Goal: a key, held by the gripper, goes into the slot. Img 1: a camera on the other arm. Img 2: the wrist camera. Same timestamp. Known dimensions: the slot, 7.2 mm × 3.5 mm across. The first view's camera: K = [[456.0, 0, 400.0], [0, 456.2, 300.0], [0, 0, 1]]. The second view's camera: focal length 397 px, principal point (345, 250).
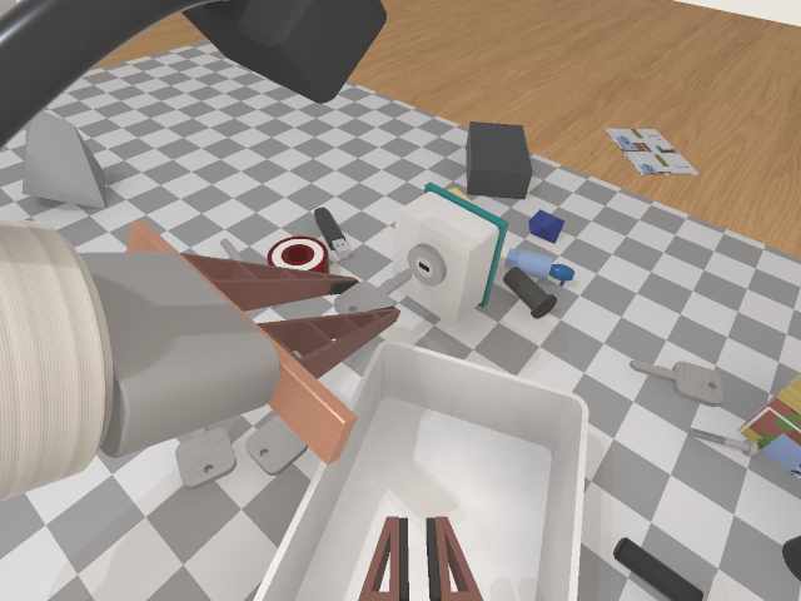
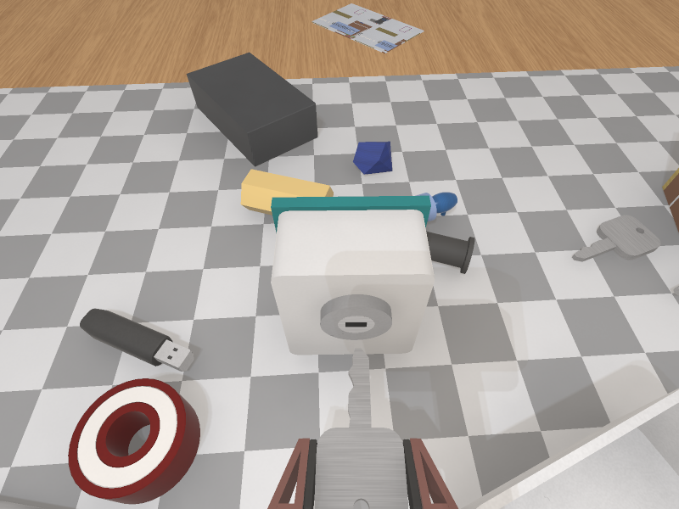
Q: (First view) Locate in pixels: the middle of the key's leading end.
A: (411, 270)
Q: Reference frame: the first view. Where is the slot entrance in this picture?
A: (424, 267)
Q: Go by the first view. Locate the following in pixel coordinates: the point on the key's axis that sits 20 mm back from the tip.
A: (384, 289)
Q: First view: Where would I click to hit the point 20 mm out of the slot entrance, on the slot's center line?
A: (399, 285)
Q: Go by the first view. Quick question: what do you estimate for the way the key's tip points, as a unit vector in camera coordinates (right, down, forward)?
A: [0.68, -0.51, 0.52]
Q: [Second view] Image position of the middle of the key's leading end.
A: (357, 350)
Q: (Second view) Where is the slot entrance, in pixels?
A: (356, 324)
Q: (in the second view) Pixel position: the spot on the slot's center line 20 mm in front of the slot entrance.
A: (358, 383)
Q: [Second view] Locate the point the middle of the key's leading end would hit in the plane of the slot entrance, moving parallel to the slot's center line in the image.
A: (356, 317)
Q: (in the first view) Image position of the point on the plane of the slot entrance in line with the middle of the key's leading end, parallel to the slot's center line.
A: (425, 260)
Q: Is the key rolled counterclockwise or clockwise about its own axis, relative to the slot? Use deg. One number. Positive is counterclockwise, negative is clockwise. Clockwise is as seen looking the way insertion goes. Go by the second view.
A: 0
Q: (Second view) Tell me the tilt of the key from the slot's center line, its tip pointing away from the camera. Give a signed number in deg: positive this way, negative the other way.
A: 0
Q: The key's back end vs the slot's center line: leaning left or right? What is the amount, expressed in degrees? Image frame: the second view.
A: left, 1°
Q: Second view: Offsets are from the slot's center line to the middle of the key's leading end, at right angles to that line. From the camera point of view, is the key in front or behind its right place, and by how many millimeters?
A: In front, 5 mm
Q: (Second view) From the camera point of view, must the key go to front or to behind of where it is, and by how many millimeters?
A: To behind, 5 mm
